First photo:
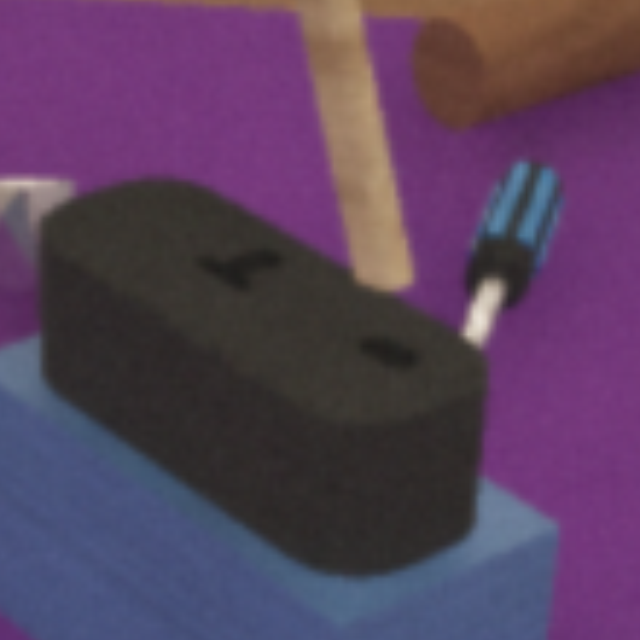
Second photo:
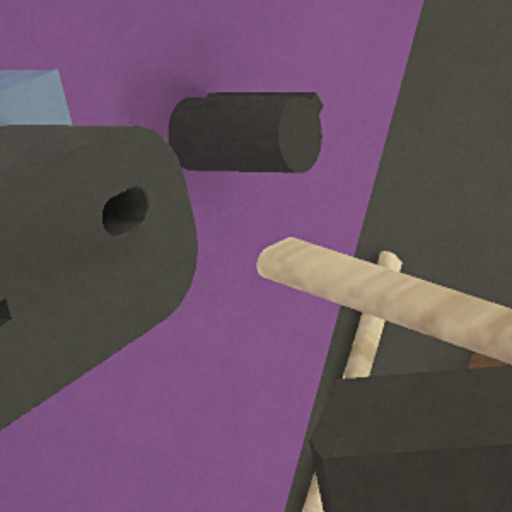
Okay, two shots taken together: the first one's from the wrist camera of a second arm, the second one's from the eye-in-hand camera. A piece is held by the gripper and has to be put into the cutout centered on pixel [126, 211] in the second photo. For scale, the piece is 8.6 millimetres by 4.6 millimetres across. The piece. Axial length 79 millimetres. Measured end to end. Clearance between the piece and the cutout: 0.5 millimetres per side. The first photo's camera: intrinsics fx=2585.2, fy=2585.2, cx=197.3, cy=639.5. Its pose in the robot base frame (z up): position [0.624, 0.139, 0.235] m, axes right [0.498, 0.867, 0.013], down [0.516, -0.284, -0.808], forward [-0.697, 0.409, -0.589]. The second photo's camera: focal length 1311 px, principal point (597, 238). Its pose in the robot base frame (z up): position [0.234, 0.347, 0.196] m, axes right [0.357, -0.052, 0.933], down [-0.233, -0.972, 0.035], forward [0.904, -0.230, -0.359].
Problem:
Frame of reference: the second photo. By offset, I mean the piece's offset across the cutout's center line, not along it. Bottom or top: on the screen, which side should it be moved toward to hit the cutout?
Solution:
top
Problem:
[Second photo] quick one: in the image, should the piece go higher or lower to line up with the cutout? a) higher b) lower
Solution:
a
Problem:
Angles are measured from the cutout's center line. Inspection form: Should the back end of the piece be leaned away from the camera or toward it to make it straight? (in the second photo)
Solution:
The back end should be leaned 7.7° away from the camera.
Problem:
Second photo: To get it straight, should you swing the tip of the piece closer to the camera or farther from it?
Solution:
closer
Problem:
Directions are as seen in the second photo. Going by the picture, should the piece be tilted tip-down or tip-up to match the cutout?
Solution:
tip-down
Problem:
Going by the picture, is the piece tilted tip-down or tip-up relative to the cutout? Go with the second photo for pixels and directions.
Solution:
tip-up
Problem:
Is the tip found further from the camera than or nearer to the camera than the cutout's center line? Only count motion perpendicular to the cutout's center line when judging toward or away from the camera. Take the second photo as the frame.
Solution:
further
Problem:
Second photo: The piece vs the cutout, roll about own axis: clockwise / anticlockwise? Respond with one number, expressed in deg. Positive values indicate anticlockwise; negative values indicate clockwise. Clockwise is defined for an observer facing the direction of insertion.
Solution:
-0.9
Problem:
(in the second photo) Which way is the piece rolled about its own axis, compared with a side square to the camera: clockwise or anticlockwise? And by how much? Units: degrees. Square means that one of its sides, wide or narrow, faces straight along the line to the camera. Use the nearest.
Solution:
anticlockwise, 33.4 deg
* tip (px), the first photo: (384, 278)
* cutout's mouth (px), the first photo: (389, 350)
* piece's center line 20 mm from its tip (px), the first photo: (352, 127)
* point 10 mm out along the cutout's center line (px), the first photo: (393, 283)
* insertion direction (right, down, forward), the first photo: [-0.01, 0.81, 0.59]
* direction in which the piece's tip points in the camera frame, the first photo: [0.23, 0.83, 0.51]
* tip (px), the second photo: (278, 257)
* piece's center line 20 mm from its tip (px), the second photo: (384, 293)
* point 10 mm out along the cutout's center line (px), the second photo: (184, 213)
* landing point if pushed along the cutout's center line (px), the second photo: (179, 252)
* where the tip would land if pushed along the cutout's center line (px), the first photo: (376, 401)
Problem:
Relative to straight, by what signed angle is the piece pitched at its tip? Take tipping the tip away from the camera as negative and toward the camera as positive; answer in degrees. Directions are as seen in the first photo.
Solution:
+3.0°
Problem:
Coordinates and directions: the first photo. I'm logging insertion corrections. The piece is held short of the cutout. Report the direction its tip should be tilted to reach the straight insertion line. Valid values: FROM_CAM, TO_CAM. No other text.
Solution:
FROM_CAM
